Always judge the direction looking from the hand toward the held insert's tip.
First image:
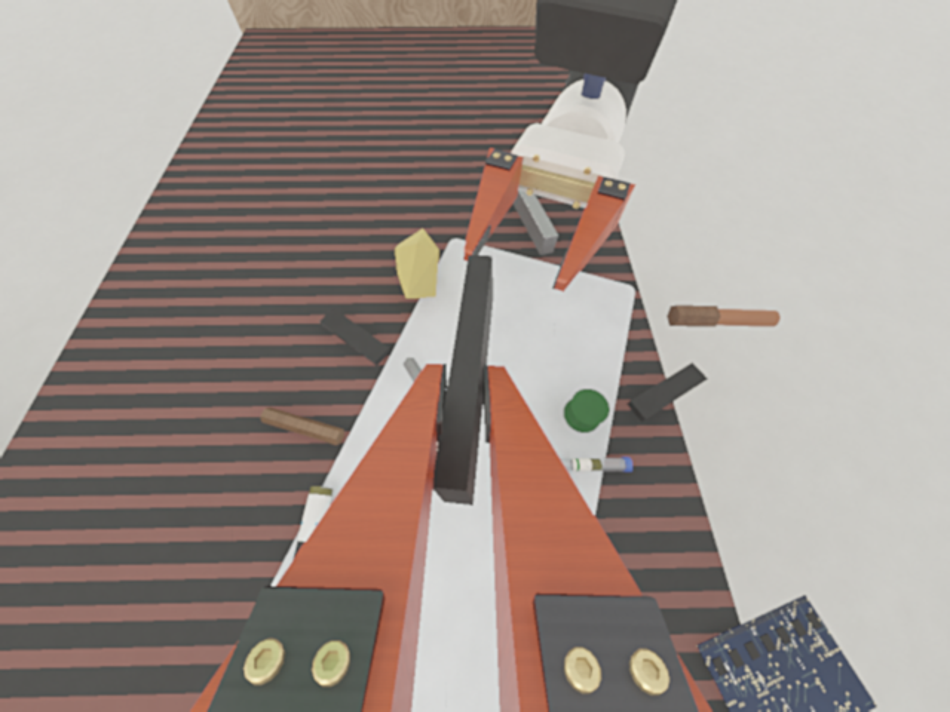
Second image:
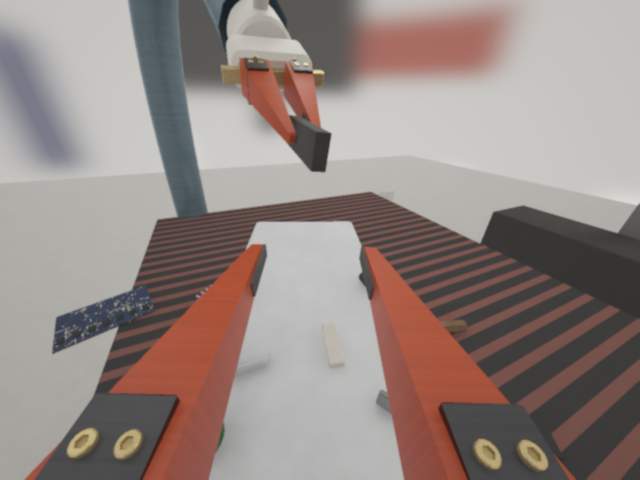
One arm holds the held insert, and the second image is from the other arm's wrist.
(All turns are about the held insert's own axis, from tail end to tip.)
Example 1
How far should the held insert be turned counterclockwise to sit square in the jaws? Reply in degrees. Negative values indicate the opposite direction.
-6

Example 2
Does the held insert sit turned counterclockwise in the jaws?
yes
